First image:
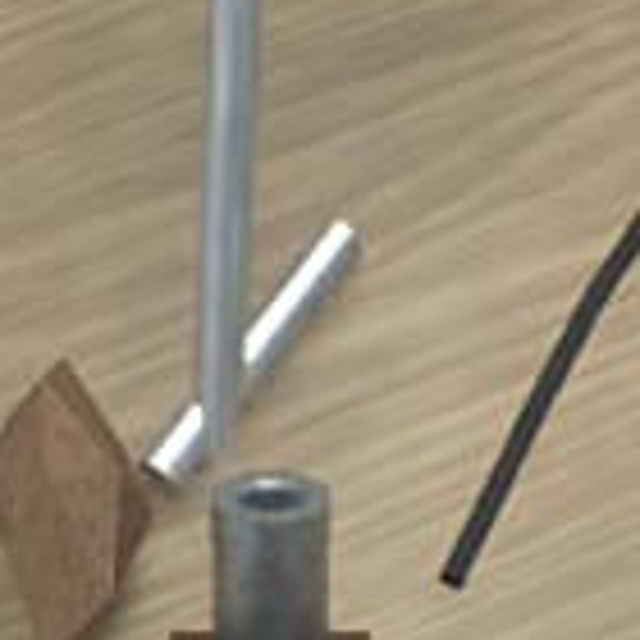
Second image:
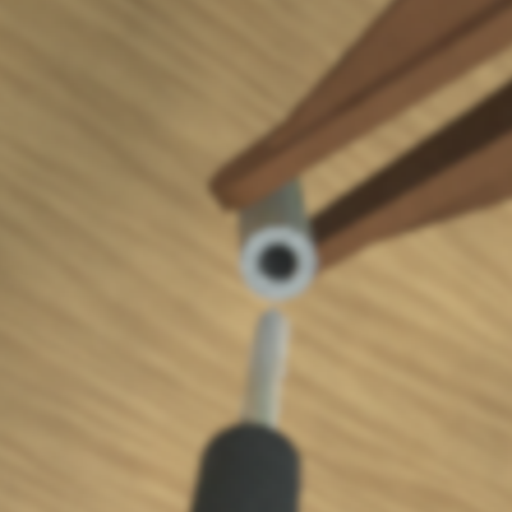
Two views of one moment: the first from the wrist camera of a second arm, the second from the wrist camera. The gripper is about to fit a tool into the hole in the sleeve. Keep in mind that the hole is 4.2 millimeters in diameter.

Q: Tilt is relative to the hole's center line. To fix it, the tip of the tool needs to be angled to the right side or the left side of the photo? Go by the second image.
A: It needs to be angled to the left side.

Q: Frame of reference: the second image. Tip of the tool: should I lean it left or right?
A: Left.

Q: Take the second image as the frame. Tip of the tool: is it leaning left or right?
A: Right.

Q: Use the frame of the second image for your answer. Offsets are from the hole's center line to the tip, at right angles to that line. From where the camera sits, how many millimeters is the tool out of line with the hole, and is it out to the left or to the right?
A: 1 mm, to the left

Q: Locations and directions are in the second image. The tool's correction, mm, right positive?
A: 1 mm

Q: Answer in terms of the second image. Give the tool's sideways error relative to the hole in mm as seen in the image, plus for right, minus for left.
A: -1 mm

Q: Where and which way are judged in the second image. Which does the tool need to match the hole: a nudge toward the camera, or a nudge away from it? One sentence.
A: It needs a nudge toward the camera.

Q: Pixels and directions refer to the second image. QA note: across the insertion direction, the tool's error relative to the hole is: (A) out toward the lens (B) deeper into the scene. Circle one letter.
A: B
